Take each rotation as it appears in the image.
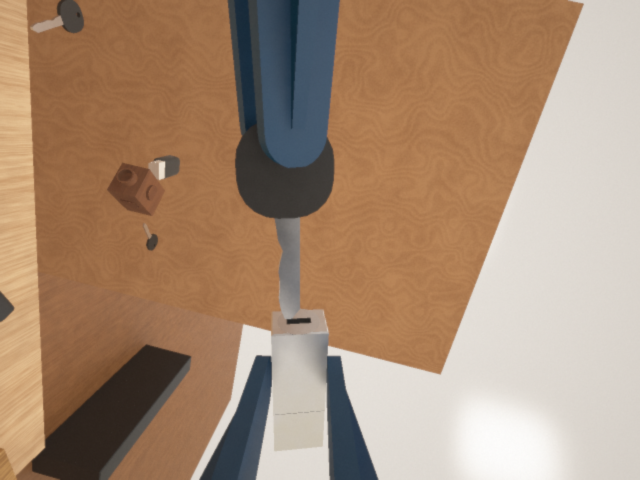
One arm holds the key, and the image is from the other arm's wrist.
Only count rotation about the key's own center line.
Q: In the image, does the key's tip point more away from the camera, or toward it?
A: Away
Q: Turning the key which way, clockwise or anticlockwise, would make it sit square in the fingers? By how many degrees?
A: Anticlockwise, 20°
